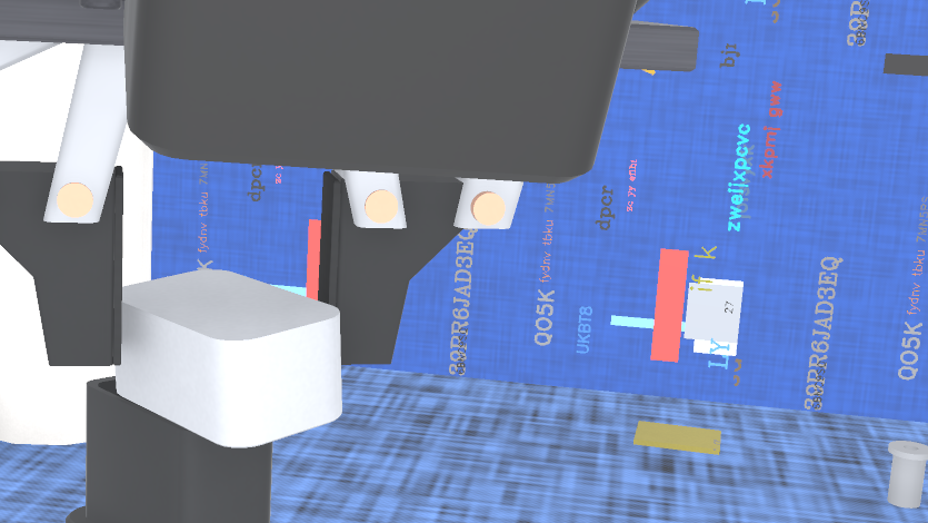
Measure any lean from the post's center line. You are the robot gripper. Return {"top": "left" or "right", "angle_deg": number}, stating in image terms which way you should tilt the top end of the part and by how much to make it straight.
{"top": "right", "angle_deg": 4}

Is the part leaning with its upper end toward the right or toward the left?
Its upper end is leaning toward the left.

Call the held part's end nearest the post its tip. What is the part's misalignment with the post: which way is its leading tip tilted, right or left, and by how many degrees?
Right, 4 degrees

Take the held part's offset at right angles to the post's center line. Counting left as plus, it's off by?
-6.9 mm

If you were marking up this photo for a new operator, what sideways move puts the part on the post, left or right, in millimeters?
Left, 6.9 mm

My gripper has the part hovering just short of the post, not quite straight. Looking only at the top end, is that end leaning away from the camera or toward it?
Toward the camera.

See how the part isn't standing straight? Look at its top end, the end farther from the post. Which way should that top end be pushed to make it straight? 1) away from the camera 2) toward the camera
1

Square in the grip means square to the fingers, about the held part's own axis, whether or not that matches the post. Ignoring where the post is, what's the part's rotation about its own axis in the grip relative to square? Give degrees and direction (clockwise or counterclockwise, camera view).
30° counterclockwise

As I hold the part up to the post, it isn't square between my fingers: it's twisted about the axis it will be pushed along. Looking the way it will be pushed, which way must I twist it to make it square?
Clockwise

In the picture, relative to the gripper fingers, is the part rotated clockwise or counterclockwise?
It's rotated counterclockwise.

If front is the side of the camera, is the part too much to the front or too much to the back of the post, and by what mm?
Too much to the front, 5.5 mm.

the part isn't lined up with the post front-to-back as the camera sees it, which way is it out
forward, toward the camera
